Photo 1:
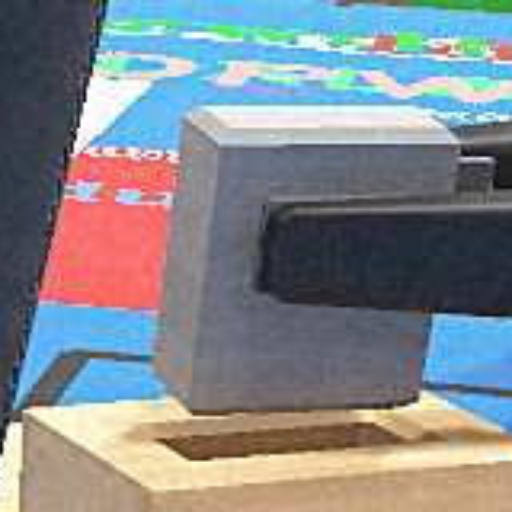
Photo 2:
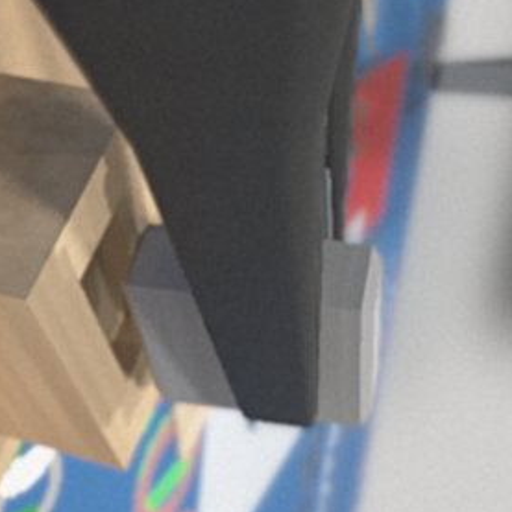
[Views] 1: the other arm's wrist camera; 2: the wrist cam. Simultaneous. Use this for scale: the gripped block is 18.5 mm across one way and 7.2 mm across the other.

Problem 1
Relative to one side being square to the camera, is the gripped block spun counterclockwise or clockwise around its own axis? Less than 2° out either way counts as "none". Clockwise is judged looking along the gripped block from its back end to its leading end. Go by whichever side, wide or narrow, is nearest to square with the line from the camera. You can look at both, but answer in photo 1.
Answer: counterclockwise
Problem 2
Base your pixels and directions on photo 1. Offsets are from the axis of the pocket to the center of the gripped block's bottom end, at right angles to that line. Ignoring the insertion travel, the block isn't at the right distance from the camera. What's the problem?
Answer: It's too far from the camera.
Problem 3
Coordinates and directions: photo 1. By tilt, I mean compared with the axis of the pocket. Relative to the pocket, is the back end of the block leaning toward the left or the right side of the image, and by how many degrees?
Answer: Toward the right side, 4 degrees
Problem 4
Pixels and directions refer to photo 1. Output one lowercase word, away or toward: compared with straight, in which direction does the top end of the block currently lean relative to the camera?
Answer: toward
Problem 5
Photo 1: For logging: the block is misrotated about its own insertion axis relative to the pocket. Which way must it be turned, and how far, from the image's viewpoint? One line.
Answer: counterclockwise 5 degrees
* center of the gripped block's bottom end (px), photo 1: [283, 398]
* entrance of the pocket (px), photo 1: [287, 432]
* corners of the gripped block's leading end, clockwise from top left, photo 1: [166, 389], [369, 381], [399, 408], [192, 416]
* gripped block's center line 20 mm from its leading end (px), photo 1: [320, 138]
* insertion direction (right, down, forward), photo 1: [-0.04, 0.96, 0.28]
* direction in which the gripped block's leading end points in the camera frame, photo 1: [-0.08, 0.92, 0.39]
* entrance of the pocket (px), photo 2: [129, 302]
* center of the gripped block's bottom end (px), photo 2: [147, 316]
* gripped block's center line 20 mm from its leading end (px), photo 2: [358, 341]
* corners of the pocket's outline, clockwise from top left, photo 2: [122, 206], [164, 321], [135, 385], [86, 279]
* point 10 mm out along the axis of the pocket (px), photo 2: [227, 325]
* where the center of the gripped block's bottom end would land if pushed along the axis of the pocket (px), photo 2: [125, 311]
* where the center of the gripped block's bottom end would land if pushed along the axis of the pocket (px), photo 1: [280, 428]
